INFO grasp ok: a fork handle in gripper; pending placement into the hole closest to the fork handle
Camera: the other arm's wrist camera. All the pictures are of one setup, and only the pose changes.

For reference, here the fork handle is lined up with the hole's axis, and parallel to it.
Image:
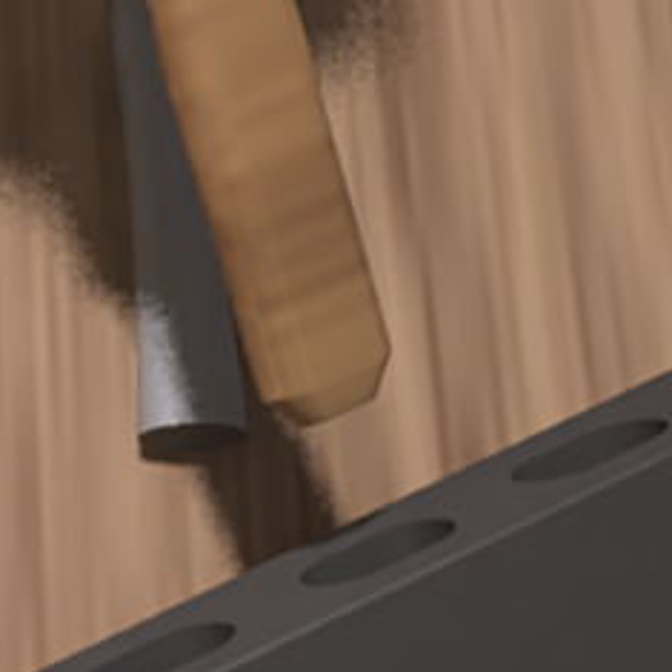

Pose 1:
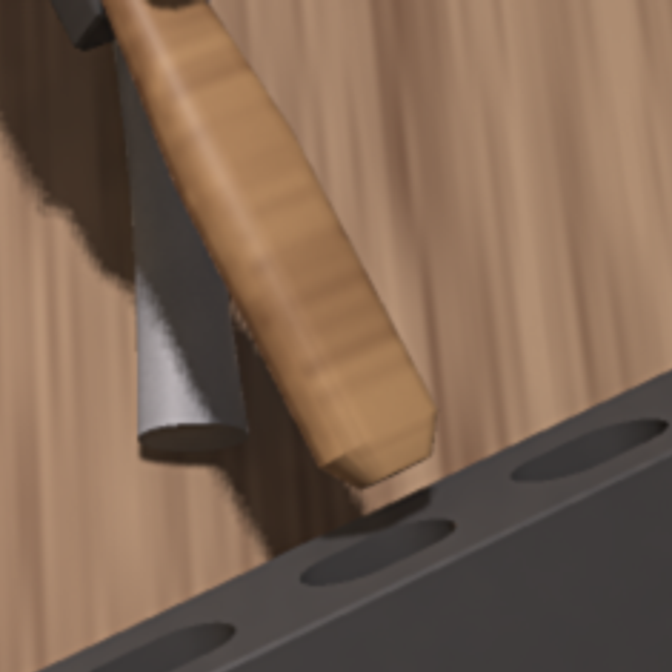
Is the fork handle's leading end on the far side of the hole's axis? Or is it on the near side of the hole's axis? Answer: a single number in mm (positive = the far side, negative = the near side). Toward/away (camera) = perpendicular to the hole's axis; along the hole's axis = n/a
+5.4
